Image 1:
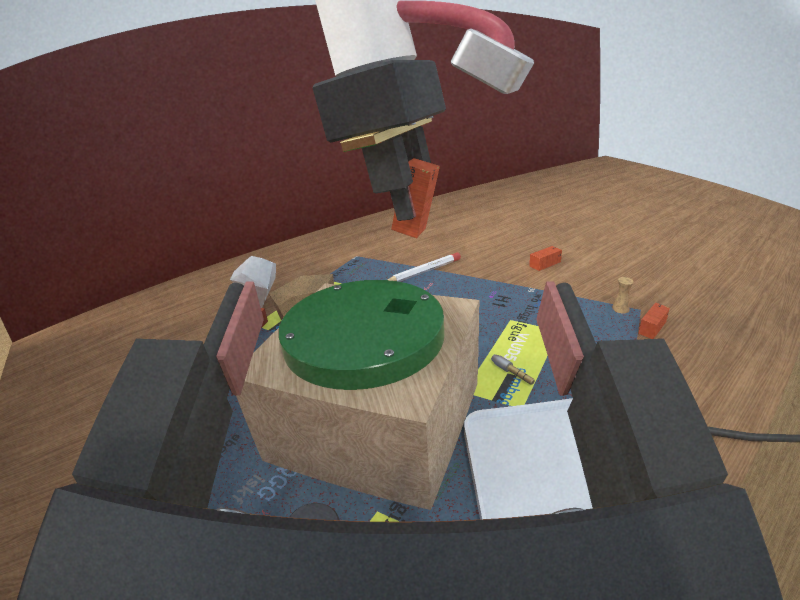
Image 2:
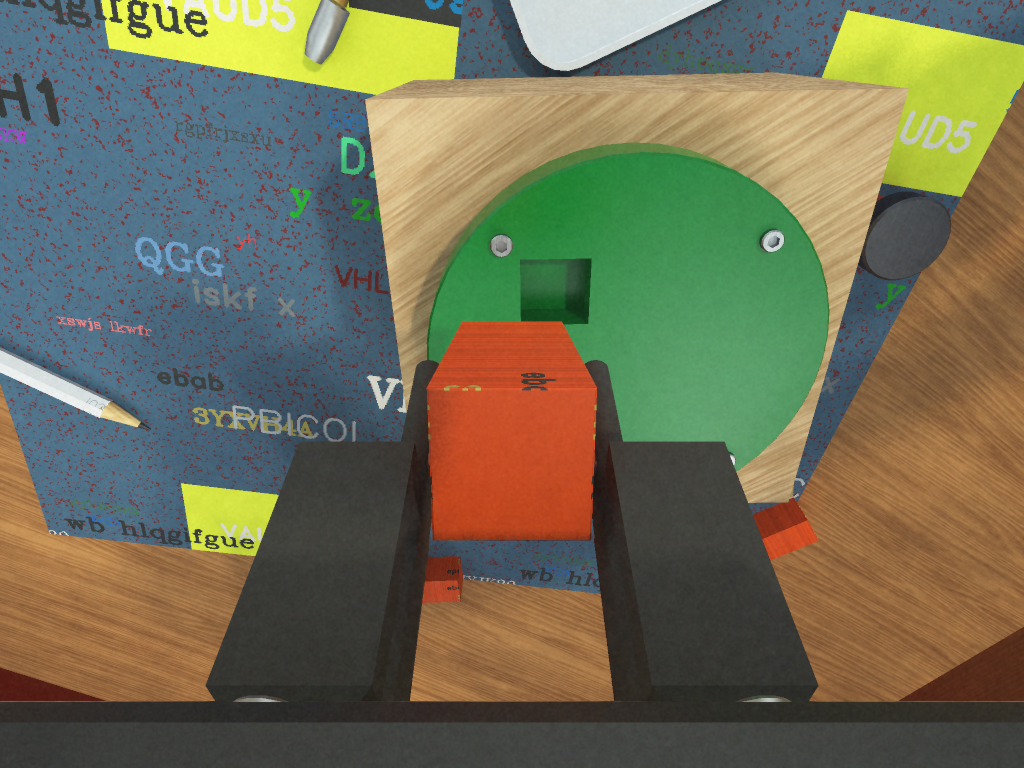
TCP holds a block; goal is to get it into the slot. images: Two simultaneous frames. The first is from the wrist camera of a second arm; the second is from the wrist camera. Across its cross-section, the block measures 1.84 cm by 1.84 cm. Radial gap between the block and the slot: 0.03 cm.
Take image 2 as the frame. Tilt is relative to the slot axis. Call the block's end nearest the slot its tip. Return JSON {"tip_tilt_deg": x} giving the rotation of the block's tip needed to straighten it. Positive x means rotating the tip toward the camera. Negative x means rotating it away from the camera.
{"tip_tilt_deg": 15}
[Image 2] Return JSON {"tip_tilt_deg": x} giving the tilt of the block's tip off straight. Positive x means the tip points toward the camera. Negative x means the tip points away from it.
{"tip_tilt_deg": -15}
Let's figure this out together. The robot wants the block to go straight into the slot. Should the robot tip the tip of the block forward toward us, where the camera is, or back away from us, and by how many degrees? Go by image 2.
Forward toward us, 15 degrees.
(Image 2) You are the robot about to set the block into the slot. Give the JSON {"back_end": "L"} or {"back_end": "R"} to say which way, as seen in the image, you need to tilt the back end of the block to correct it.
{"back_end": "L"}
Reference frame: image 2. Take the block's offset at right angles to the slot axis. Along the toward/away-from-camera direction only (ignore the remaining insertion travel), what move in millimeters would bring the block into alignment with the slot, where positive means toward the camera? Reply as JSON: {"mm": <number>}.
{"mm": -7}
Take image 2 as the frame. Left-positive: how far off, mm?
11 mm
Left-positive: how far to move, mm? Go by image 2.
-11 mm
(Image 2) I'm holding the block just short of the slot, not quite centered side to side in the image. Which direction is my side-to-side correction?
Rightward.
